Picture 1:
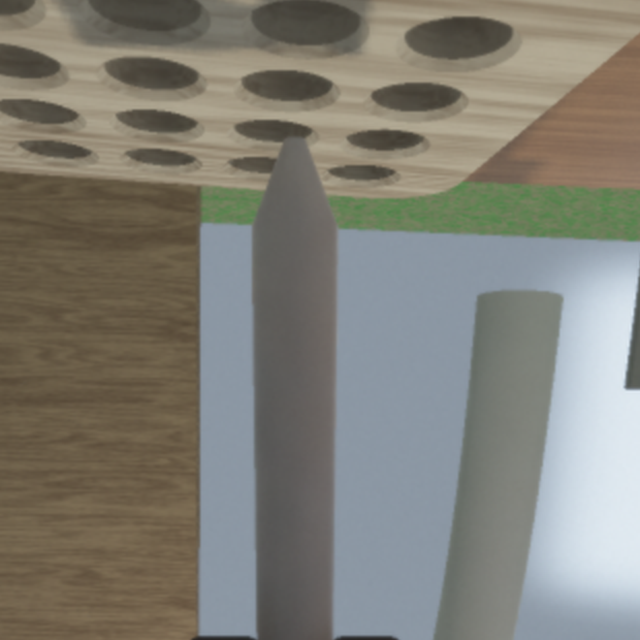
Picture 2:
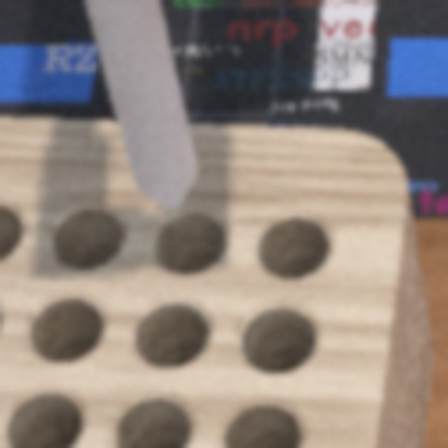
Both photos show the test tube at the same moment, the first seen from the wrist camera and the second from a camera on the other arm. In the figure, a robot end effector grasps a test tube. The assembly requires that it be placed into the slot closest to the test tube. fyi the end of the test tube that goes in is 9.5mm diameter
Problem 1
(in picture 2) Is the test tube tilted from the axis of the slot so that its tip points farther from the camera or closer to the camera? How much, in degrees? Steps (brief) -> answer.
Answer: If it were straight, the test tube would be seen about 36° from end-on
It's seen about 35° from end-on
Its rear end leans 36 - 35 = 1° closer to the camera, so its tip points farther from the camera
So: 1° farther

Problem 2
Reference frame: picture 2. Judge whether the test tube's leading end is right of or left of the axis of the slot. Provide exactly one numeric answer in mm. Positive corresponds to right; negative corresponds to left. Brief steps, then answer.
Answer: Tip at [173, 204], slot at [189, 240]
Gap along the axis ≈ 10.1 mm
Pushed straight in, it lands at [184, 240]
Its miss has a component of 4.7 px left
Scale that way ≈ 6.54 px/mm
Offset = 4.7 / 6.54 = 0.7 mm
So: -0.7

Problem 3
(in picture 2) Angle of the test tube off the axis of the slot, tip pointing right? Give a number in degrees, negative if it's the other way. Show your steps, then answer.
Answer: Tip at [173, 204]
30 mm back along its center line: [143, 84]
If it were straight, that would be at [136, 84]
The difference has a component of 6.7 px right
At about 7.18 px/mm, that's 6.7 / 7.18 = 0.9 mm
Its rear end leans asin(0.9 / 30) = 2° that way, so its tip points left
So: -2

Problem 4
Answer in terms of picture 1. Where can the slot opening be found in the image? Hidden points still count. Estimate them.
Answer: [305, 31]

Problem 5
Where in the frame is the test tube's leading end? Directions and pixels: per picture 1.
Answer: [294, 140]

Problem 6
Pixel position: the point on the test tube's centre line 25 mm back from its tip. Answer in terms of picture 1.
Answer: [294, 386]

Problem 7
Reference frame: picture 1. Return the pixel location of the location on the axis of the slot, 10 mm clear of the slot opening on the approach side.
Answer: [302, 140]

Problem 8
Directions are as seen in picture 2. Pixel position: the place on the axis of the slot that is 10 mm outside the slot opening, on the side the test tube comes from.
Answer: [178, 203]

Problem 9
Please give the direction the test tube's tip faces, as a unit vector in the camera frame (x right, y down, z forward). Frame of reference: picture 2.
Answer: [0.07, 0.64, 0.77]

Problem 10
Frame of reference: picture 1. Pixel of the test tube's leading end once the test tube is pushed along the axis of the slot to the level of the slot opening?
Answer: [298, 31]
